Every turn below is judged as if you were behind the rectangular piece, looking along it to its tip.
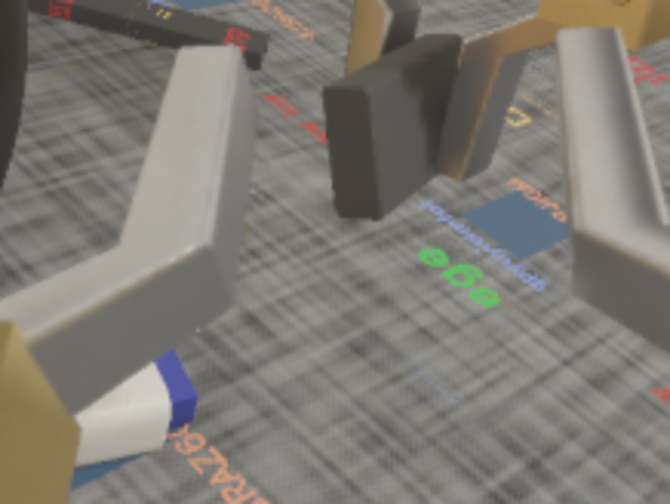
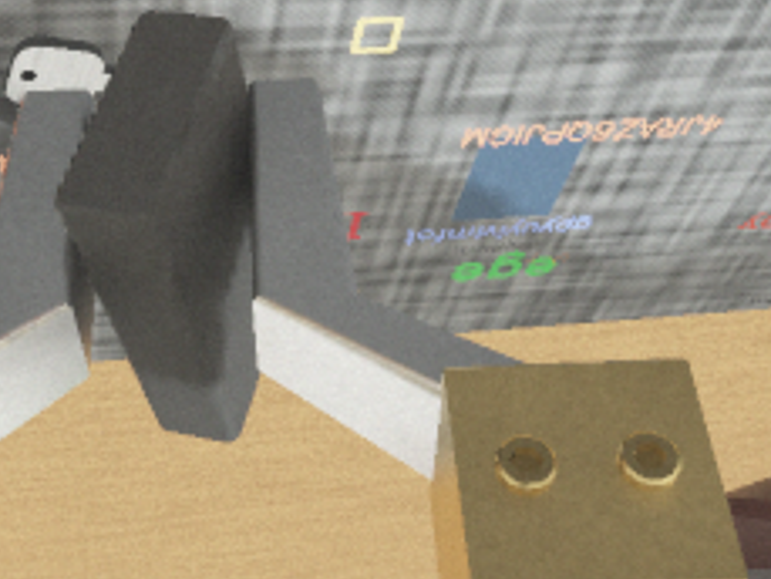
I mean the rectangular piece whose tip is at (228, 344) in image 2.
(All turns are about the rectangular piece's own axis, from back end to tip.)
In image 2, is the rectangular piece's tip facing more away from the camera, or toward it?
Away

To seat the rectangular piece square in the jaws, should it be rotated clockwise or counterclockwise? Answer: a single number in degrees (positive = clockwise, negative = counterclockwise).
-18
